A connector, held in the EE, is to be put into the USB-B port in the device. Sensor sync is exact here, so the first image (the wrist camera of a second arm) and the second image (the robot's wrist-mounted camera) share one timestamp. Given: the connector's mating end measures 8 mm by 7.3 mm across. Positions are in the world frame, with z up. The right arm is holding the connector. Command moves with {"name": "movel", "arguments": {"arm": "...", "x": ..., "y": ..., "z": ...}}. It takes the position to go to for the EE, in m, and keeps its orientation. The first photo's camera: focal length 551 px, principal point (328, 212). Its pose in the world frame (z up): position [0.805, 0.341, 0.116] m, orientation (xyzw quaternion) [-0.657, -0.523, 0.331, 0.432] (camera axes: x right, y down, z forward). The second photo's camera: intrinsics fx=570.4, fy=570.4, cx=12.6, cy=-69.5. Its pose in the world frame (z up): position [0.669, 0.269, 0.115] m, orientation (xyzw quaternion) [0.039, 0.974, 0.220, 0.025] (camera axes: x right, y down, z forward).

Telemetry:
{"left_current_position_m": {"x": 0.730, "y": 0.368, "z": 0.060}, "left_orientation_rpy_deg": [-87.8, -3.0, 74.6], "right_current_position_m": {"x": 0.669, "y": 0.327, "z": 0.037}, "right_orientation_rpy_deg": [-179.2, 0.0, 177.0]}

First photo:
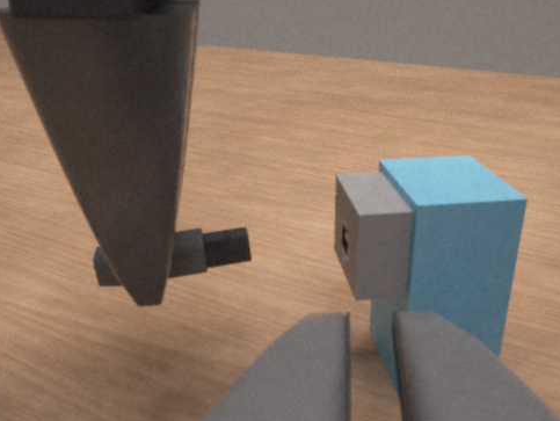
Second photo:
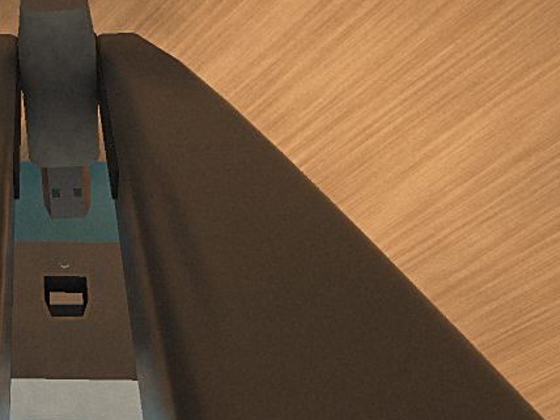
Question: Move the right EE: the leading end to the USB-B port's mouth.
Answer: {"name": "movel", "arguments": {"arm": "right", "x": 0.670, "y": 0.354, "z": 0.036}}

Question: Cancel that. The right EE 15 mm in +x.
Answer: {"name": "movel", "arguments": {"arm": "right", "x": 0.684, "y": 0.327, "z": 0.037}}
